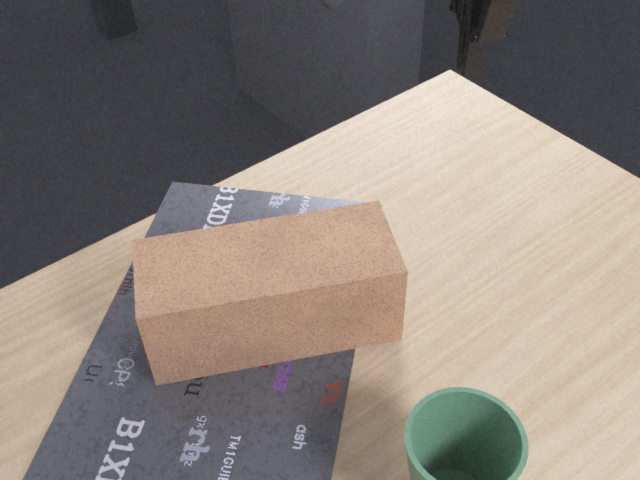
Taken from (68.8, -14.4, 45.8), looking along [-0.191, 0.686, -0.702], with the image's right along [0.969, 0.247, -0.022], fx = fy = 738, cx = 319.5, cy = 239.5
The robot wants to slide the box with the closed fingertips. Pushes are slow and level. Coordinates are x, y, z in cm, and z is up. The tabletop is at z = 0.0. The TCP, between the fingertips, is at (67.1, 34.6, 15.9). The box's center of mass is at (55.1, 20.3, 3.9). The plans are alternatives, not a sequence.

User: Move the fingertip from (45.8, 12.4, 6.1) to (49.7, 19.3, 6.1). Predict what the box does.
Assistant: It slides, and turns clockwise by about 10° (seen from above).

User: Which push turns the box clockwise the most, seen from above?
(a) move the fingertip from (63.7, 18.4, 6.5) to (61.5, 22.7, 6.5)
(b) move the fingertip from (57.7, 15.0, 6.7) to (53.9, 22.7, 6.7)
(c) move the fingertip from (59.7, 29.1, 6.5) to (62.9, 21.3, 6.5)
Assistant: (c)

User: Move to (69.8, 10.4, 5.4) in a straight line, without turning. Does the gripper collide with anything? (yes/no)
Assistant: yes

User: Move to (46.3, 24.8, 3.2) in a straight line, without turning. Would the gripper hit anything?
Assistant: No

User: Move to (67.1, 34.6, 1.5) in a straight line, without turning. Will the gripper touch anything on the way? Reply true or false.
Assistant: false

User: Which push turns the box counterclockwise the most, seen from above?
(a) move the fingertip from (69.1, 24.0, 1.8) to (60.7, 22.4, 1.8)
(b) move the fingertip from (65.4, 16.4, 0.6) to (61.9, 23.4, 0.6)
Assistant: (b)

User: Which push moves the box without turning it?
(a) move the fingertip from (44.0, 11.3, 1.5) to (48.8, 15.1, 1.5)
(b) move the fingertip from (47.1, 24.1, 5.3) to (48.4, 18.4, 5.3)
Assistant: (a)

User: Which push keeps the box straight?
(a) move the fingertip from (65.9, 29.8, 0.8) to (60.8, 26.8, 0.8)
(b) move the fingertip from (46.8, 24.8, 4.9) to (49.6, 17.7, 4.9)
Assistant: (a)
